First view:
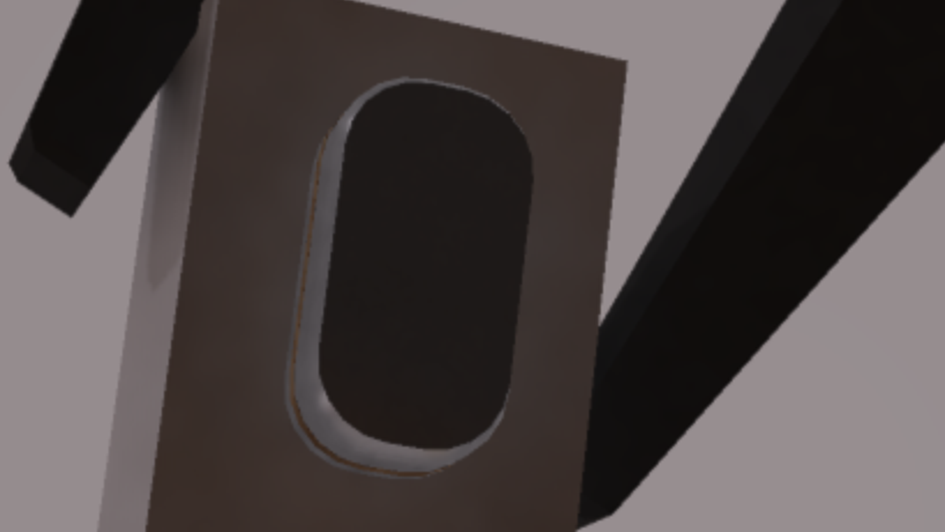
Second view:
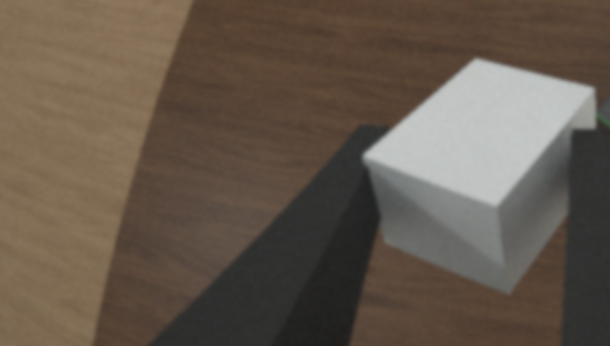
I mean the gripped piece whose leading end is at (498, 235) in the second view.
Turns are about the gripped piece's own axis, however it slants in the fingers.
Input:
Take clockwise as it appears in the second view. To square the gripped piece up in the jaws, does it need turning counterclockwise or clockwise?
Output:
counterclockwise

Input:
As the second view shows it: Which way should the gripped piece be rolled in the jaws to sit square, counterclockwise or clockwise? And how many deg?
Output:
counterclockwise, 24 degrees

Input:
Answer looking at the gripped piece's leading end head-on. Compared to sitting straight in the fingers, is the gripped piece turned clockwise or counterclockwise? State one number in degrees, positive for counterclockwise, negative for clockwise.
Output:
24

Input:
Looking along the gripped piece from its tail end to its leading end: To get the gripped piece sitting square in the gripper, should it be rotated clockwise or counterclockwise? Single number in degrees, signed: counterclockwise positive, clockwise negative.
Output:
24
